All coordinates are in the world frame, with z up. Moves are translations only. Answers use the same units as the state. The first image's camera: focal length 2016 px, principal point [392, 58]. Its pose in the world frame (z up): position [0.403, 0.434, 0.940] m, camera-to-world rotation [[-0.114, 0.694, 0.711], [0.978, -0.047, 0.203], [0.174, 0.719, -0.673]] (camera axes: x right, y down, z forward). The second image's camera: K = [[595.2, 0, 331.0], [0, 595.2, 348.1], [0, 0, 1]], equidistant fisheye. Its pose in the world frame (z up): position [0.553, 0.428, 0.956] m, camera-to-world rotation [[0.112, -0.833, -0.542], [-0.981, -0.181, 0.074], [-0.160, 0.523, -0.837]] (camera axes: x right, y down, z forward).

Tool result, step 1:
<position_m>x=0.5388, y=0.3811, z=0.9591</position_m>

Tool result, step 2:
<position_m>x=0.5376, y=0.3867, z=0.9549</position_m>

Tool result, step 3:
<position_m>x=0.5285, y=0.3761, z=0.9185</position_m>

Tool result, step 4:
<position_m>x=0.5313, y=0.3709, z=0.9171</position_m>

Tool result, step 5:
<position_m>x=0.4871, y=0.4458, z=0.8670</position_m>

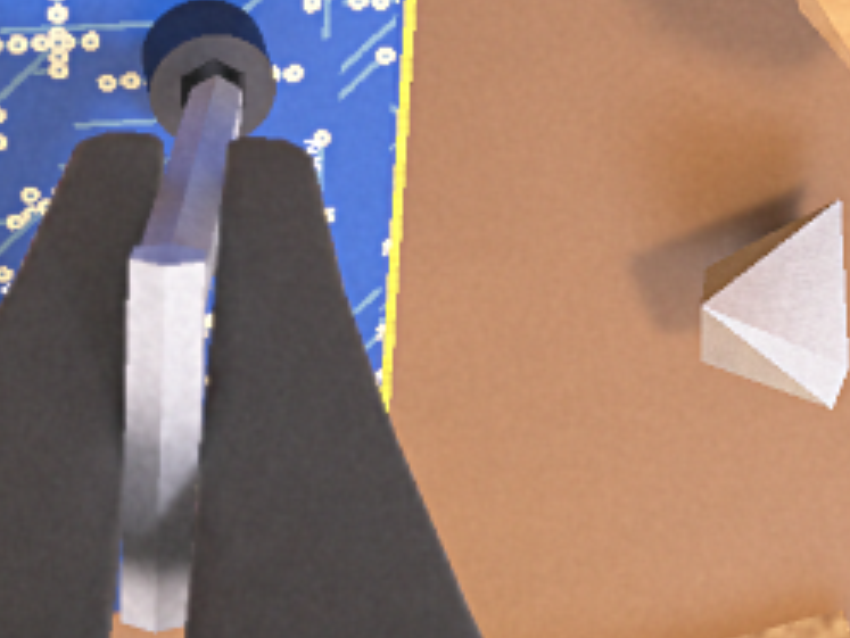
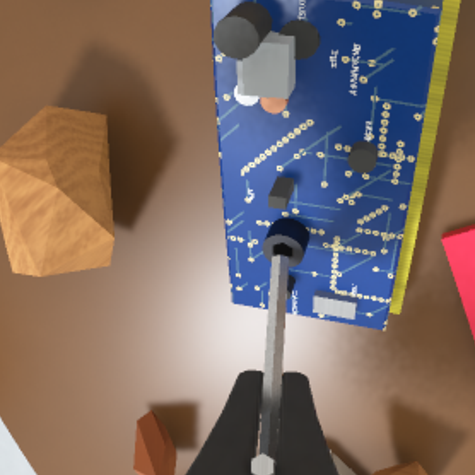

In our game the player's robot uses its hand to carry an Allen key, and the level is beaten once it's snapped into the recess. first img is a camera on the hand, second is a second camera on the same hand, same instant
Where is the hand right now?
x=0.4871, y=0.4458, z=0.8670
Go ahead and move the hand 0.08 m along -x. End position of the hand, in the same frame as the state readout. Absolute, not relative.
x=0.4071, y=0.4458, z=0.8670
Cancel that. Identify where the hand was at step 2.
x=0.5376, y=0.3867, z=0.9549
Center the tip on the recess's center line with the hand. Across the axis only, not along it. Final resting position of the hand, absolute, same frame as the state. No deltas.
x=0.4873, y=0.4458, z=0.8671
